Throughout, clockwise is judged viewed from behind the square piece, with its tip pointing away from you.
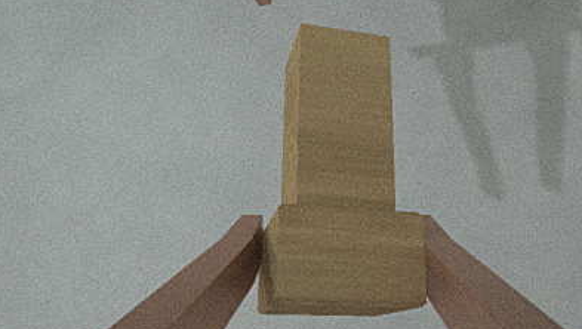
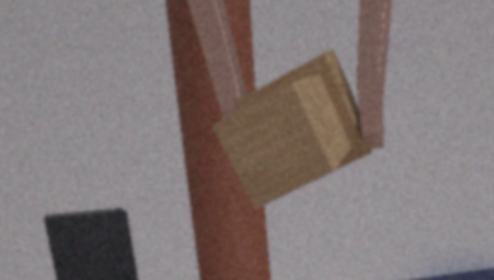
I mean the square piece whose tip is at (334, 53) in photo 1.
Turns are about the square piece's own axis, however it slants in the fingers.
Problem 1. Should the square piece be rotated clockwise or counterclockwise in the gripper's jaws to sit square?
Counterclockwise
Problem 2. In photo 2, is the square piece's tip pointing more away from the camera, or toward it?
Toward
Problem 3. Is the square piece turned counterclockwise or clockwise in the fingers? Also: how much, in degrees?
Clockwise, 14 degrees
